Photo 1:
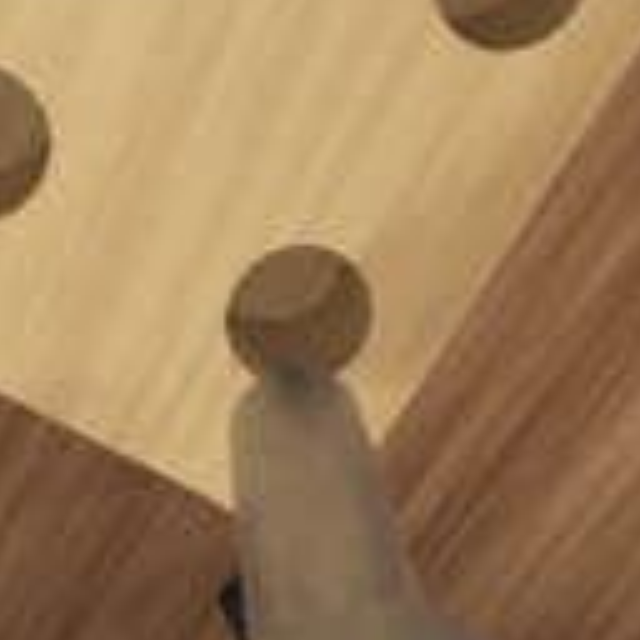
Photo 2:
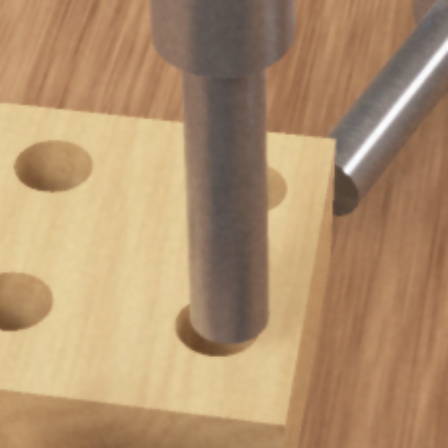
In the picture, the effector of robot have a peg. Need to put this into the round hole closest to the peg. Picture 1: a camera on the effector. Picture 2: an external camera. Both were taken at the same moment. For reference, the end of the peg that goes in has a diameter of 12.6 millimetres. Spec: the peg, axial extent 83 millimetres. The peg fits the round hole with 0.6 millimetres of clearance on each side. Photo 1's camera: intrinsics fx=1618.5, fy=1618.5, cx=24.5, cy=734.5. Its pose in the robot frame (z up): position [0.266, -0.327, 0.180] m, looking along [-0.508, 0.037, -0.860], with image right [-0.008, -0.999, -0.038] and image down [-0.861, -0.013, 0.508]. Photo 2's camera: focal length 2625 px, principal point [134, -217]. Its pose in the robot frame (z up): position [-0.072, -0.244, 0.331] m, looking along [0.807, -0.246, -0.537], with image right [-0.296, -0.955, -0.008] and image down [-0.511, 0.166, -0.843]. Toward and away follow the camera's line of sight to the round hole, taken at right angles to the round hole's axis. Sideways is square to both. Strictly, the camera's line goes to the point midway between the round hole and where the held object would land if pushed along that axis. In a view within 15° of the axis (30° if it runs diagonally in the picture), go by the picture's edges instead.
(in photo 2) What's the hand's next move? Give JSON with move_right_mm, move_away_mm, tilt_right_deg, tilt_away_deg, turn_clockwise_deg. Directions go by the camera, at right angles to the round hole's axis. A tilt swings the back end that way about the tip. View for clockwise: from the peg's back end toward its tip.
{"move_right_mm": -1.9, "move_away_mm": 7.6, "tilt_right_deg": 2, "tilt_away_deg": 1, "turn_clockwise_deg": 0}
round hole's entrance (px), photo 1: [298, 318]
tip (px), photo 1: [295, 432]
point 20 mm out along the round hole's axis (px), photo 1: [324, 386]
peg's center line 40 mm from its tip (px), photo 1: [337, 629]
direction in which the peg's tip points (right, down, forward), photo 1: [0.07, -0.51, 0.86]
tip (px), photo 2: [229, 315]
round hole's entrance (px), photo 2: [217, 326]
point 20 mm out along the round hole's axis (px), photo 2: [218, 234]
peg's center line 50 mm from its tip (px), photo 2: [223, 70]
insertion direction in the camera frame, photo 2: [0.01, 0.84, 0.54]
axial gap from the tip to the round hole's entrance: 9.8 mm
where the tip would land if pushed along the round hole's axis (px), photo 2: [228, 360]
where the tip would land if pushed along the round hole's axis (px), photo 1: [285, 397]
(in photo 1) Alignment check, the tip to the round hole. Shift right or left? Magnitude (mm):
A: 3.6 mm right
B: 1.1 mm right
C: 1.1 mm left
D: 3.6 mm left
A
